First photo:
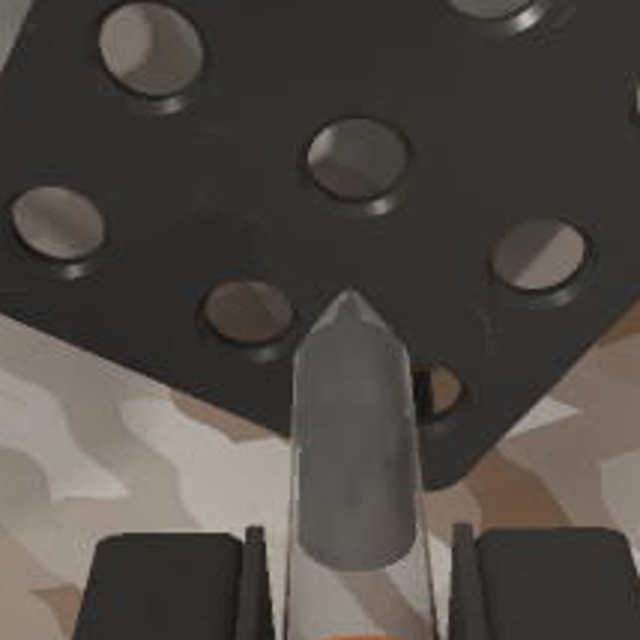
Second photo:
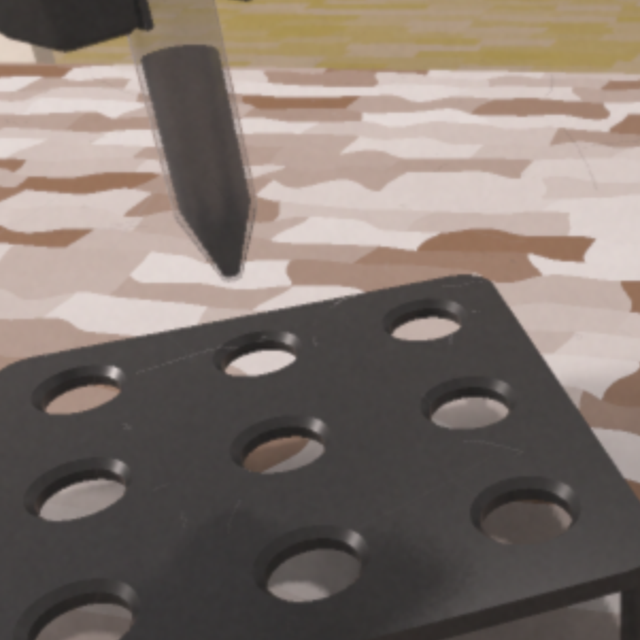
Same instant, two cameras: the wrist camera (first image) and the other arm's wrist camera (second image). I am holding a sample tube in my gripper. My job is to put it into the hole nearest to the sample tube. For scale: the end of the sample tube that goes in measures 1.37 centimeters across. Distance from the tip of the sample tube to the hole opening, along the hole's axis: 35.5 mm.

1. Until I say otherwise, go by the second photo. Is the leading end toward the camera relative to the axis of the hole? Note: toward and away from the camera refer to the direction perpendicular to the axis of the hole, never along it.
yes
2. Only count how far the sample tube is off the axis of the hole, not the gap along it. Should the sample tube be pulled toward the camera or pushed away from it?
pushed
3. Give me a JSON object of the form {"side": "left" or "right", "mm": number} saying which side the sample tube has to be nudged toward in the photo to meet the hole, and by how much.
{"side": "right", "mm": 1.6}
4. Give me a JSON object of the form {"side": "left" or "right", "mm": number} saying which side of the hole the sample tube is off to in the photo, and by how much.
{"side": "left", "mm": 1.6}
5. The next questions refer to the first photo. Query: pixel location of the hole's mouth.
(357, 168)
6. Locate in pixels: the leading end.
(349, 301)
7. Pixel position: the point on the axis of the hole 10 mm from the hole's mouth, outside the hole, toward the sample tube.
(358, 200)
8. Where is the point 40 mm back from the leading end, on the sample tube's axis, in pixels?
(357, 560)
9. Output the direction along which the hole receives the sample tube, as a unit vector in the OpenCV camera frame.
[0.02, -0.53, 0.85]
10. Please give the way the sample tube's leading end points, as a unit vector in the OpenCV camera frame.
[0.01, -0.54, 0.84]
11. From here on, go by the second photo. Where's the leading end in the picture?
(232, 277)
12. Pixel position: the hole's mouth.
(280, 443)
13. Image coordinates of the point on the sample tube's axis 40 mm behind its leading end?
(175, 34)
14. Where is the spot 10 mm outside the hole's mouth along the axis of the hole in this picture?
(270, 398)
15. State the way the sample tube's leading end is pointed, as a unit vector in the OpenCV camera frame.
[0.05, 0.80, 0.60]
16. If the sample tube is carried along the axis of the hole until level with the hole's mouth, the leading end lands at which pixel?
(273, 447)
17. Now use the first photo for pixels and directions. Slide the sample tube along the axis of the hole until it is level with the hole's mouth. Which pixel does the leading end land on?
(346, 167)
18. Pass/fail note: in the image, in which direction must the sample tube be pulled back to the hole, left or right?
Right
